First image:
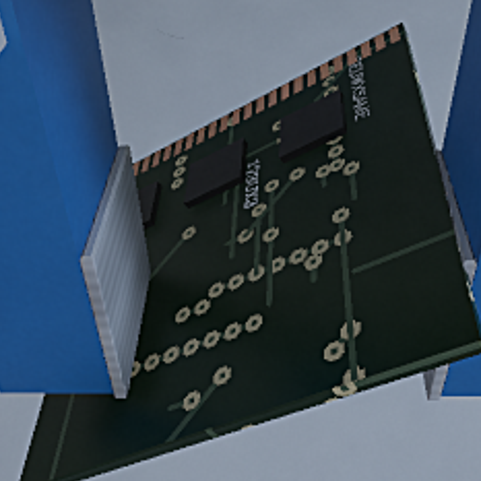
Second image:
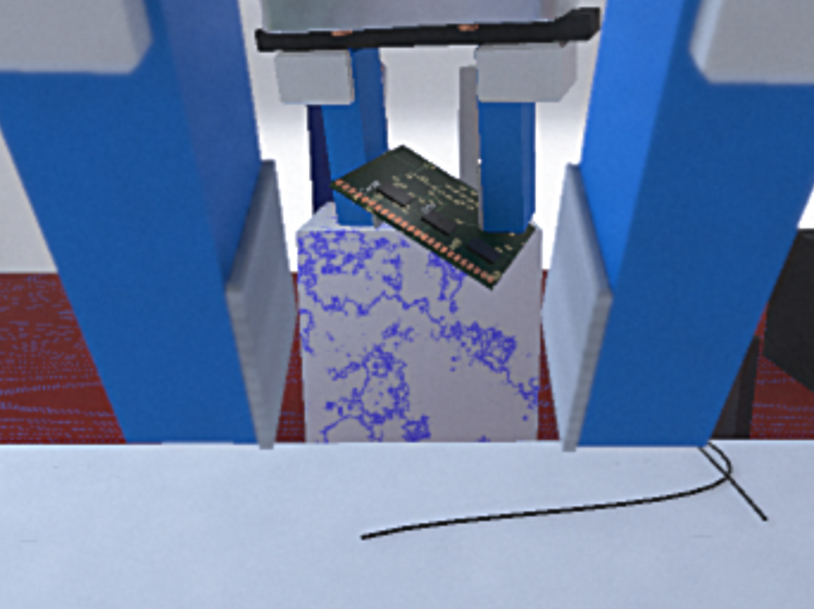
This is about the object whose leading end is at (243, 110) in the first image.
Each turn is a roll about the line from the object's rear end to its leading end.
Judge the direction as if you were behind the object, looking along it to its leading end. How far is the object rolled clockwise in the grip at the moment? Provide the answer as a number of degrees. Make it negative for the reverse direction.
-31
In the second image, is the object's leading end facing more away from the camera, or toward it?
toward
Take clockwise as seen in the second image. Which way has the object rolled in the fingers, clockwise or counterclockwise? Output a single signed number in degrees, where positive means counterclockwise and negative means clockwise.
-31
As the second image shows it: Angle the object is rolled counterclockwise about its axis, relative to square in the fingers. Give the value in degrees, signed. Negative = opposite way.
-31
